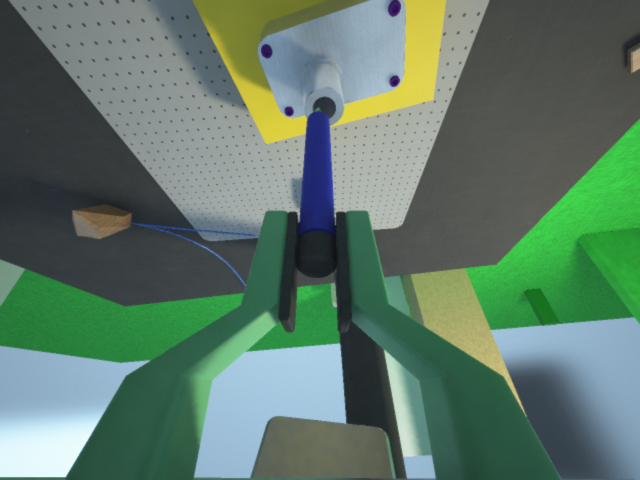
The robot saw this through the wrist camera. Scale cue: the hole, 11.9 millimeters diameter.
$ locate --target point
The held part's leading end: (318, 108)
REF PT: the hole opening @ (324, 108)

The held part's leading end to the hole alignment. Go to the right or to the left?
Right
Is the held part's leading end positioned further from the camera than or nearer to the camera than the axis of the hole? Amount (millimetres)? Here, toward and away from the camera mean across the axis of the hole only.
6.5 mm nearer
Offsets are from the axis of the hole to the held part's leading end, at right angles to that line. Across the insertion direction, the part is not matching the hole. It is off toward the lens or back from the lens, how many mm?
Toward the lens, 6.5 mm.
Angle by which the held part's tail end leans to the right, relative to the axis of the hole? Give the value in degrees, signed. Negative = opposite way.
-2.3
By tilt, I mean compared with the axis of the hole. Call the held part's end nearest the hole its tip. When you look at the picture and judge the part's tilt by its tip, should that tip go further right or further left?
The tip should go further left.
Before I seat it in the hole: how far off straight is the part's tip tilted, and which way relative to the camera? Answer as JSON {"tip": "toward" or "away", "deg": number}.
{"tip": "away", "deg": 6.8}
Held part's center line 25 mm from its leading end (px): (317, 136)
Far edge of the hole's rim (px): (325, 120)
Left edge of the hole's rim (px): (312, 110)
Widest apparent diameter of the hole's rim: 24 px
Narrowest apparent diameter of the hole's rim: 23 px
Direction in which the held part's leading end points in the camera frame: [0.00, -0.77, 0.64]
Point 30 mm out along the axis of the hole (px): (328, 146)
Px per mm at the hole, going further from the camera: 2.0
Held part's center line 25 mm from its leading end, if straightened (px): (321, 143)
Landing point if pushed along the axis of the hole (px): (317, 96)
